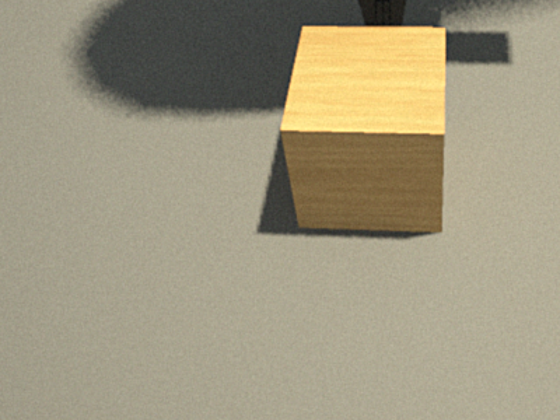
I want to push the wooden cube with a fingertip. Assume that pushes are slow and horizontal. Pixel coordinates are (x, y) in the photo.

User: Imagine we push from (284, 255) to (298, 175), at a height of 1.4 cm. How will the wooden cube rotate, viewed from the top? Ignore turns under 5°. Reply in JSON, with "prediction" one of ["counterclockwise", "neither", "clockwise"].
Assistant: {"prediction": "clockwise"}
